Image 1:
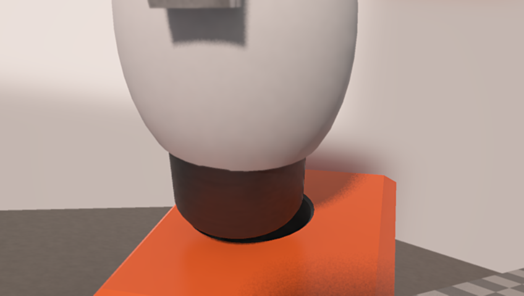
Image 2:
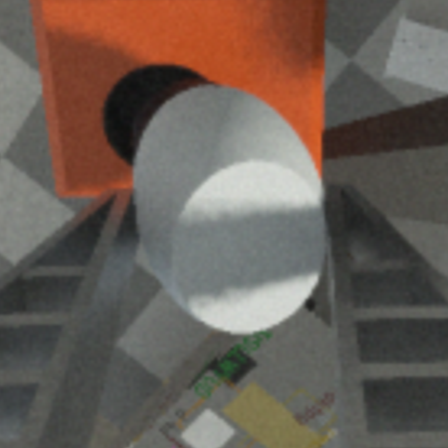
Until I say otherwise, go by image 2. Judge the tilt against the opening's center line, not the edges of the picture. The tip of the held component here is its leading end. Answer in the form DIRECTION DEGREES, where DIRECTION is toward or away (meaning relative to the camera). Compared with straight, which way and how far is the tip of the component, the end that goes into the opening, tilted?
away 6.9

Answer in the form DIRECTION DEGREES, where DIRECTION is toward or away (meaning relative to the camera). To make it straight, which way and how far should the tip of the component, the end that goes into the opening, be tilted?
toward 6.9

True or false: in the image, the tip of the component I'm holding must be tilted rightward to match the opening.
True

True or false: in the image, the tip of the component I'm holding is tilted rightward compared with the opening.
False

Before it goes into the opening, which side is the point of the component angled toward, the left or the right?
It's angled toward the left.

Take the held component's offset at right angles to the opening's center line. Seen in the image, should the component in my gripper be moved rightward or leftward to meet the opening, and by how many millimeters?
Leftward, 4.6 mm
